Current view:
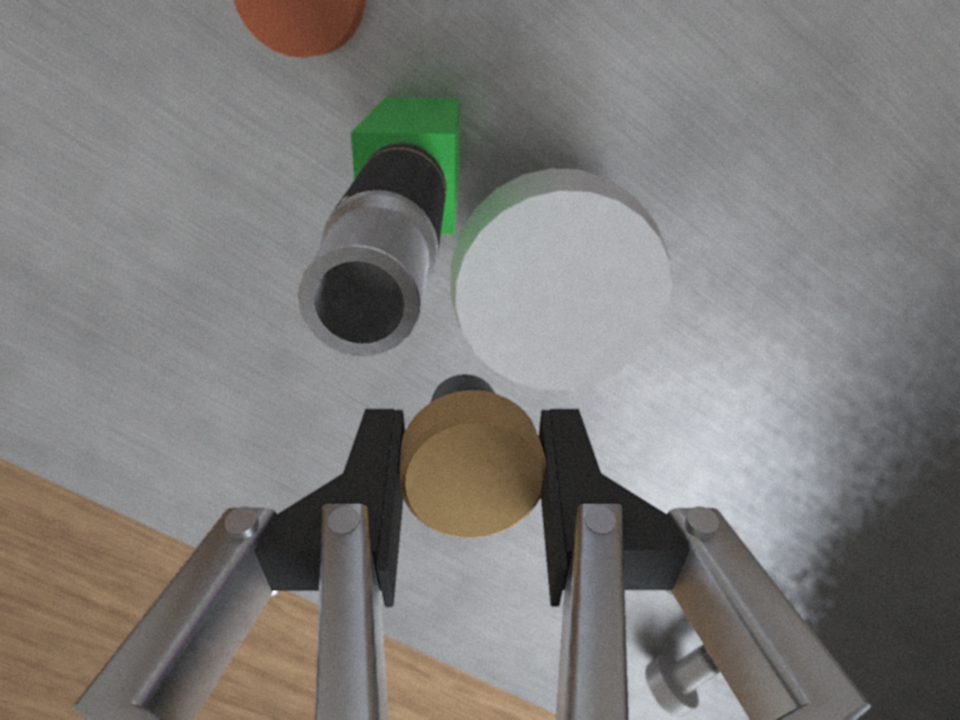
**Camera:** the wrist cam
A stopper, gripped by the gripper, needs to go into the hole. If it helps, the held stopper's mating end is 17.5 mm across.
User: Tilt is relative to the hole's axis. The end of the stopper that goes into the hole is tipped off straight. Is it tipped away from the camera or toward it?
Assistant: away

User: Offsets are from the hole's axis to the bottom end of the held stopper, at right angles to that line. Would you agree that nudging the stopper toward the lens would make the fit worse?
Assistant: No

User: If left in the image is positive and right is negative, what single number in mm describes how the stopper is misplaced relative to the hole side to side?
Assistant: -24.1 mm

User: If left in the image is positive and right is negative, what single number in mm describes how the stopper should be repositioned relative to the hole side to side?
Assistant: +24.1 mm

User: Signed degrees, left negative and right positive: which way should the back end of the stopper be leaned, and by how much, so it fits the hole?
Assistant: -4°
